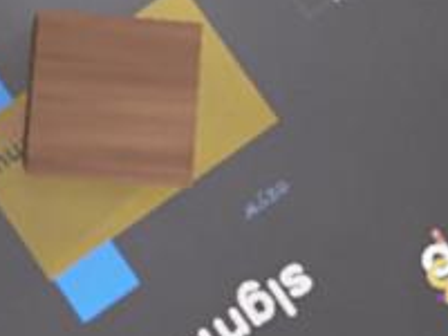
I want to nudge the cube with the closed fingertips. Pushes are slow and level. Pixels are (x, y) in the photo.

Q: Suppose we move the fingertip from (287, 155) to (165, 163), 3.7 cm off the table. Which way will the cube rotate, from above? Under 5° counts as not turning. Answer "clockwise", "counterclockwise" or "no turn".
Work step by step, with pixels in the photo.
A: In the photo, it goes mostly left.
The center of mass is at (103, 98). Projected to the push's height, it's at (111, 98).
The push's line passes below the center of mass.
Pushing left, below the center of mass, turns it clockwise.
Answer: clockwise
